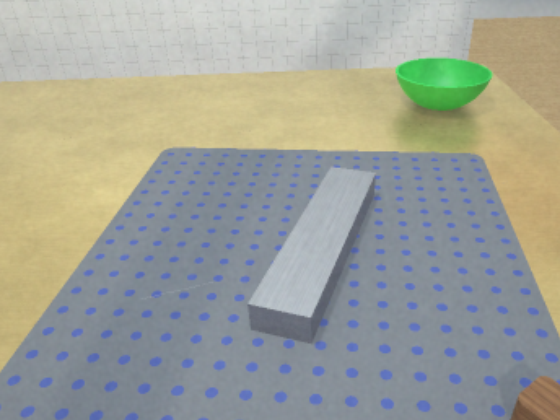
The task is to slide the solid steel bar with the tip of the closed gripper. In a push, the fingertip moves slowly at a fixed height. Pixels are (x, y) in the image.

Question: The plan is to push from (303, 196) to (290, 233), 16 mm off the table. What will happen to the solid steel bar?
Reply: It slides along with almost no turn.
